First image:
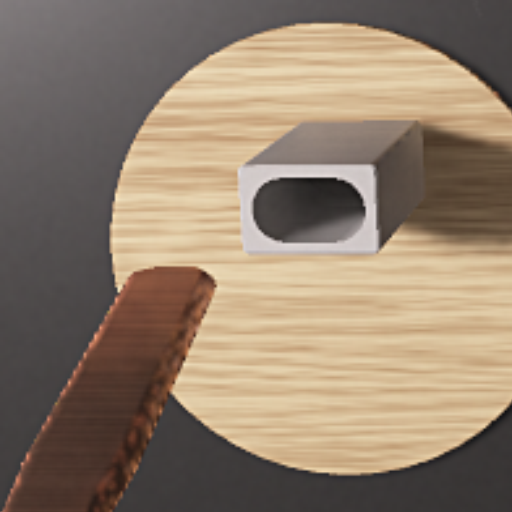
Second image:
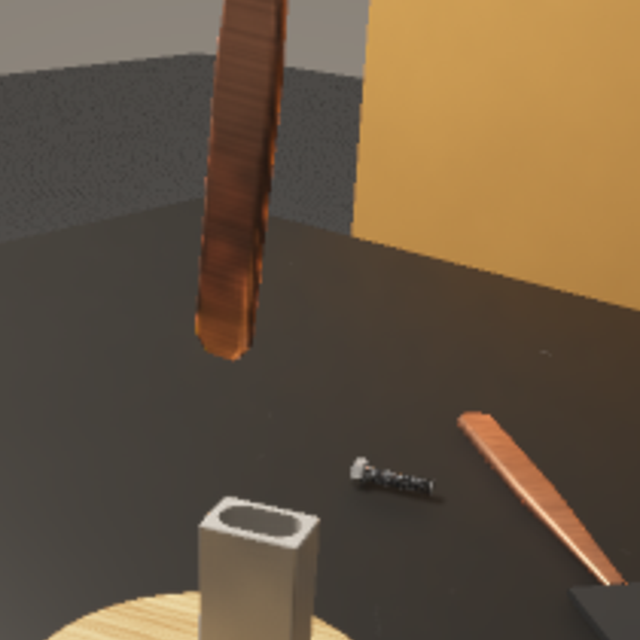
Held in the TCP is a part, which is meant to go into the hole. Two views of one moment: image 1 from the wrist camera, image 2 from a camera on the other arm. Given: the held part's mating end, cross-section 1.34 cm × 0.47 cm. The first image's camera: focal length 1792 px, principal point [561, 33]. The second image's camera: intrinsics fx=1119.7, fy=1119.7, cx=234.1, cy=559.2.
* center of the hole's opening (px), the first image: [308, 210]
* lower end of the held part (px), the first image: [176, 275]
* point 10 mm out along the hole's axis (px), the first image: [293, 224]
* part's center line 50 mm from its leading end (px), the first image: [98, 430]
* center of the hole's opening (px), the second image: [260, 520]
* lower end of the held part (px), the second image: [221, 353]
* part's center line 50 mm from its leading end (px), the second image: [244, 118]
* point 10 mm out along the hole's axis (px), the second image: [261, 482]
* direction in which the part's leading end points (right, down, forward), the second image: [-0.09, 0.76, 0.65]
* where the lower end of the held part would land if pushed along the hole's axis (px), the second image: [219, 512]
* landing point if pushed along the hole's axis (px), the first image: [250, 213]
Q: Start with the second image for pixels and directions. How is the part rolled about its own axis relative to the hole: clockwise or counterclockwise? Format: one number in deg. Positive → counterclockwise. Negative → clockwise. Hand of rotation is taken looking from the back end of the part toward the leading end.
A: -3
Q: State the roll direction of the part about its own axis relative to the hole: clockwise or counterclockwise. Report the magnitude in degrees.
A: clockwise, 3°
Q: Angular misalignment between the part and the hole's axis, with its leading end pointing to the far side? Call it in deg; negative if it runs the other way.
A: 9
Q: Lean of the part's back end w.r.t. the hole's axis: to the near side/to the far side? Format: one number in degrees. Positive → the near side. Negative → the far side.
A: 9
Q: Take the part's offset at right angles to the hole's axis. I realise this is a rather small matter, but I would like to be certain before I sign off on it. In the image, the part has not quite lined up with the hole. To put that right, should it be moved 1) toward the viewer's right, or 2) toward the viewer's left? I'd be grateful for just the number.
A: 1
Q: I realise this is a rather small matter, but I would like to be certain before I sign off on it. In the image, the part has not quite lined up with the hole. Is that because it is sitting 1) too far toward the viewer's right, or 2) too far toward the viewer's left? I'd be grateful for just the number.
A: 2
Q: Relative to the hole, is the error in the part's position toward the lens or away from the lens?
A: Away from the lens
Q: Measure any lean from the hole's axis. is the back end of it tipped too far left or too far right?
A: right
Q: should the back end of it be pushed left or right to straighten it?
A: left
